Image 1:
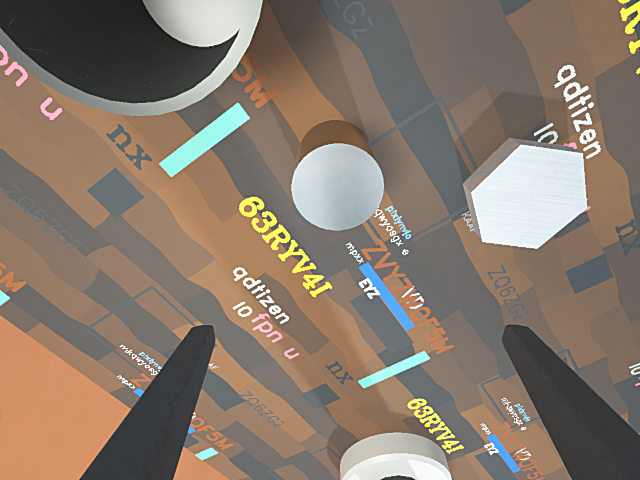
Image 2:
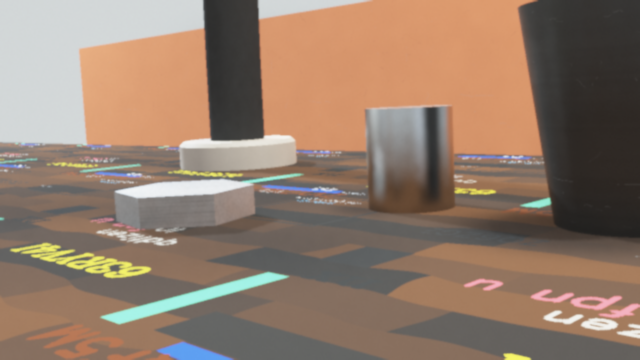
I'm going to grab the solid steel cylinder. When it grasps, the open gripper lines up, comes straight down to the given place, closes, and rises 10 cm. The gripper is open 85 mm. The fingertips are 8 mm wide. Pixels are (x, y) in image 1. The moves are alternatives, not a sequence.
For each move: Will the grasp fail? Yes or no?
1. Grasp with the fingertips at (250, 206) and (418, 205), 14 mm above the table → Yes
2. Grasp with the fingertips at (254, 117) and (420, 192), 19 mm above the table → No
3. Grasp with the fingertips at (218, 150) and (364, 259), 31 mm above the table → Yes
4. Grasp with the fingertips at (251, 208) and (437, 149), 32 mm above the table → No
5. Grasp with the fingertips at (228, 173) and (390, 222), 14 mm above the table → Yes
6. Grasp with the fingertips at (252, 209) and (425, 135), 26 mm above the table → No
